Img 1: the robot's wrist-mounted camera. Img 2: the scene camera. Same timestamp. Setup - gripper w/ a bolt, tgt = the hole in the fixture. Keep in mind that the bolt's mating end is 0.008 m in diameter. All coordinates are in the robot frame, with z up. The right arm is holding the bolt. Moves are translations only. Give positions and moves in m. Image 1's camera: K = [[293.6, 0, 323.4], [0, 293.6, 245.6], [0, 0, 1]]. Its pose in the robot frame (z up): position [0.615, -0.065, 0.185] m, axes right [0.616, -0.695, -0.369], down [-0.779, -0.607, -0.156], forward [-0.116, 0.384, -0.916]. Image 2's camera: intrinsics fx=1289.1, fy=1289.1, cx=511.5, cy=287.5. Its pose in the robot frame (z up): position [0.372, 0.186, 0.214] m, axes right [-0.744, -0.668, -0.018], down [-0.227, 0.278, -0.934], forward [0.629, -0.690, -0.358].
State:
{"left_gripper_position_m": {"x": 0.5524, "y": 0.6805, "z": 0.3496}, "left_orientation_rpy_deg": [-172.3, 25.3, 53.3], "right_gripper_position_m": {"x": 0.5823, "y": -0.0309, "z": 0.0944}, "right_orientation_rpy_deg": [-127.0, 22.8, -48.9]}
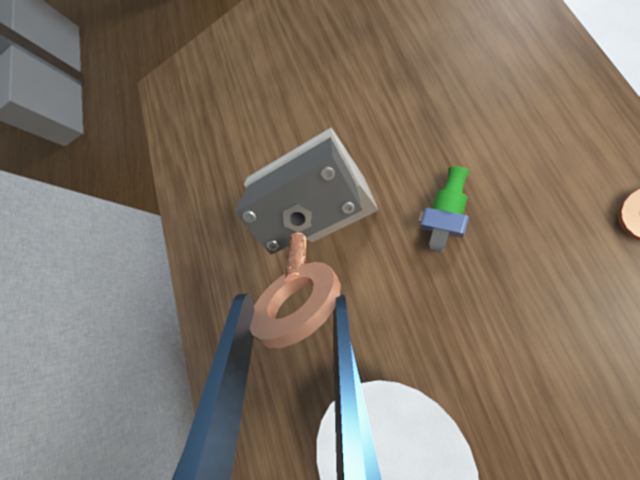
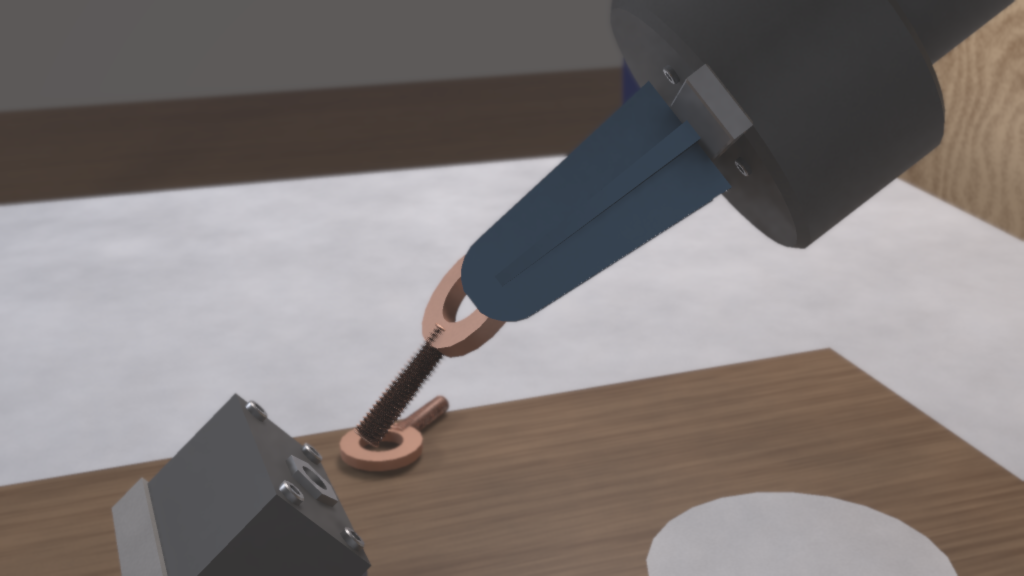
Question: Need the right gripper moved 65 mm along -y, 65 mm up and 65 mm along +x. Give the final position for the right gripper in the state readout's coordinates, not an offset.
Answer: {"x": 0.6473, "y": -0.0959, "z": 0.1594}

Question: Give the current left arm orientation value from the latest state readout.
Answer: [-172.3, 25.3, 53.3]
